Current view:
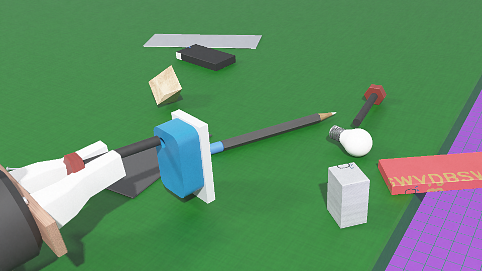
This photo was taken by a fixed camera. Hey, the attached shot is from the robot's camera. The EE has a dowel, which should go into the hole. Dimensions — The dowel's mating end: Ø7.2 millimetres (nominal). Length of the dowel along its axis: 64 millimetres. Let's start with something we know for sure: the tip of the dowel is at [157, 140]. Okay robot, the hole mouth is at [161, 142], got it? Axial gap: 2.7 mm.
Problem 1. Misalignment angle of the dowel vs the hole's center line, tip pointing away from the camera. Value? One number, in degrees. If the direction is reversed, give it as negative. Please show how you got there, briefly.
Tip at [157, 140]
50 mm back along its center line: [89, 163]
If it were straight, that would be at [92, 169]
The difference has a component of 0.5 px away from the camera
At about 0.51 px/mm, that's 0.5 / 0.51 = 1.0 mm
Its tail end leans asin(1.0 / 50) = 1° that way, so its tip points towards the camera
So: -1

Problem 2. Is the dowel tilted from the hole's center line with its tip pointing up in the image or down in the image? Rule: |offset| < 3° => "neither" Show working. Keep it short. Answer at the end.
Tip at [157, 140]
50 mm back along its center line: [89, 163]
If it were straight, that would be at [92, 169]
The difference has a component of 6.6 px up in the image
At about 1.57 px/mm, that's 6.6 / 1.57 = 4.2 mm
Its tail end leans asin(4.2 / 50) = 5° that way, so its tip points down in the image
So: down

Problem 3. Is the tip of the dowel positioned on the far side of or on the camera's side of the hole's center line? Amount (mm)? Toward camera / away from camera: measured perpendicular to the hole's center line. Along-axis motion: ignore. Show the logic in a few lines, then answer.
Tip at [157, 140], hole at [161, 142]
Gap along the axis ≈ 2.7 mm
Pushed straight in, it lands at [161, 138]
Its miss has a component of 0.9 px towards the camera
Scale that way ≈ 0.64 px/mm
Offset = 0.9 / 0.64 = 1.4 mm
So: 1.4 mm to the camera's side

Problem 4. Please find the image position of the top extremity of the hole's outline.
[159, 137]

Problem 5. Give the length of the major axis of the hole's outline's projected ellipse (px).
12

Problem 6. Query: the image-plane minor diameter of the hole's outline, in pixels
5

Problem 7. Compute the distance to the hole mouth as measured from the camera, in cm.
37.7 cm

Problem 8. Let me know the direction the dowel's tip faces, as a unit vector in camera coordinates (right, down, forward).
[0.79, -0.29, 0.54]

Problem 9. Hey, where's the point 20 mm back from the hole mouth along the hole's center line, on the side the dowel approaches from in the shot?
[137, 153]

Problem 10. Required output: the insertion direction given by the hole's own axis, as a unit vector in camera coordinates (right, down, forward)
[0.75, -0.37, 0.56]

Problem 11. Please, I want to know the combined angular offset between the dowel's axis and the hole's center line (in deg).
5
